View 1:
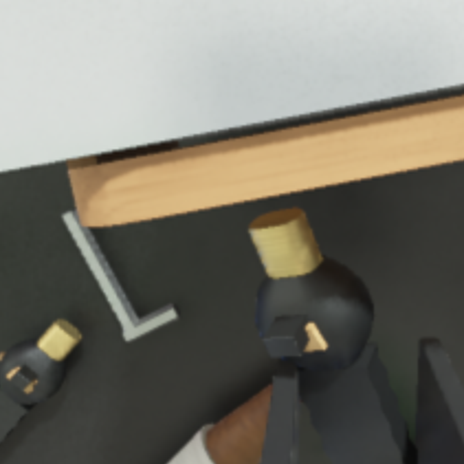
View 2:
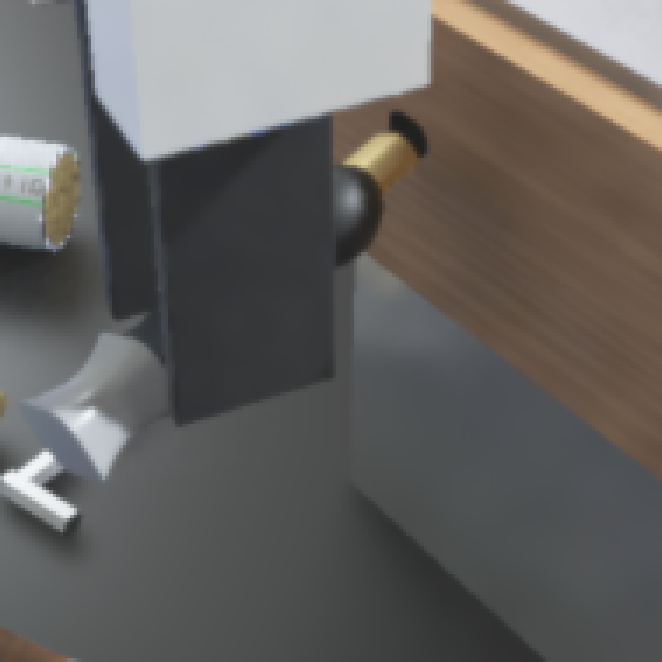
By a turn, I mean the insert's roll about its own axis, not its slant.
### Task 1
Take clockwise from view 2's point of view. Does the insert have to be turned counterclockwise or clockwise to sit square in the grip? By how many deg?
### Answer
clockwise, 21°
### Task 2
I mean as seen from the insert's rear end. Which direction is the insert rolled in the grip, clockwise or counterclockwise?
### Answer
counterclockwise
